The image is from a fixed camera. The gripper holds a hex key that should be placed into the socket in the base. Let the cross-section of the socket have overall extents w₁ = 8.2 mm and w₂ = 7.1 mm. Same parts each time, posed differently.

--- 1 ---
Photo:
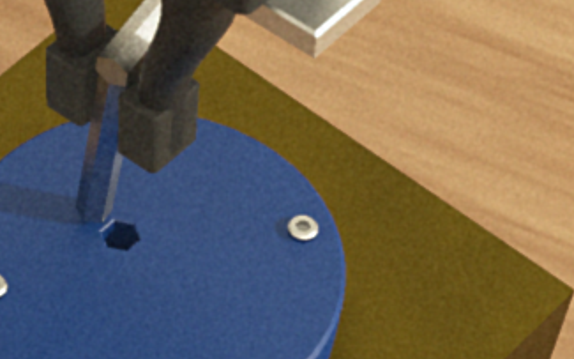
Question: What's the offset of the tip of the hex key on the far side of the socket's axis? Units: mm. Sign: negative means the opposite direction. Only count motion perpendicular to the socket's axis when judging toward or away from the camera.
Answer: 4.5

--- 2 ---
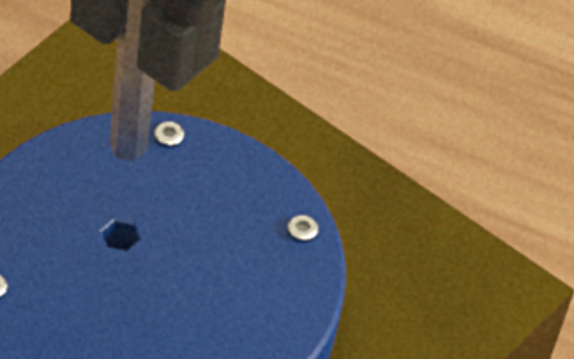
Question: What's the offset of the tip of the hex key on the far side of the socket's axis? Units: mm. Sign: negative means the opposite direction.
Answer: 0.0

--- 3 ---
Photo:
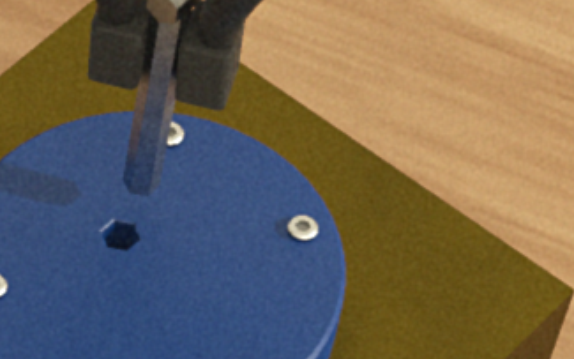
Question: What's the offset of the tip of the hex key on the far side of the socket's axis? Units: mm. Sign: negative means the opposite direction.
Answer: 6.7

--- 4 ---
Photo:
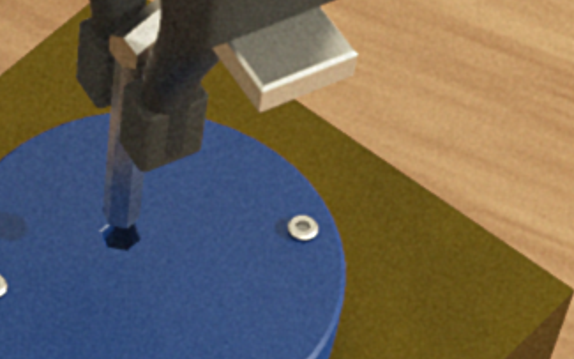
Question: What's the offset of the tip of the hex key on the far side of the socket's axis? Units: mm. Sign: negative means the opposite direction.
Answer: -4.2

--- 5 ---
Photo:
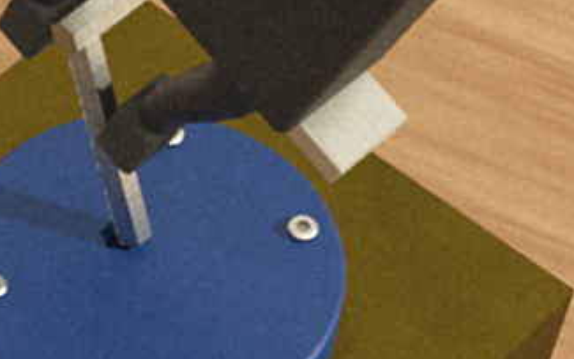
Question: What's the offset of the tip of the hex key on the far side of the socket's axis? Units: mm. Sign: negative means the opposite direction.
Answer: -1.2

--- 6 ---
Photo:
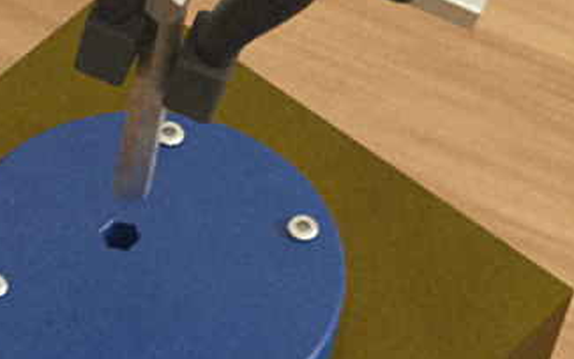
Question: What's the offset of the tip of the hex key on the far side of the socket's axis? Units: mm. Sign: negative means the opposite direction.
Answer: -3.2

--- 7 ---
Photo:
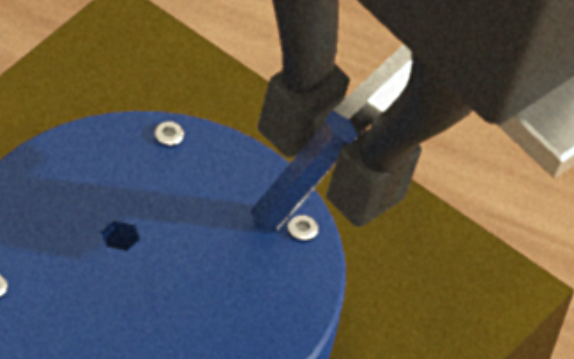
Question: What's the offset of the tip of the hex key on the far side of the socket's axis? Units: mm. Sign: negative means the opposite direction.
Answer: 8.2
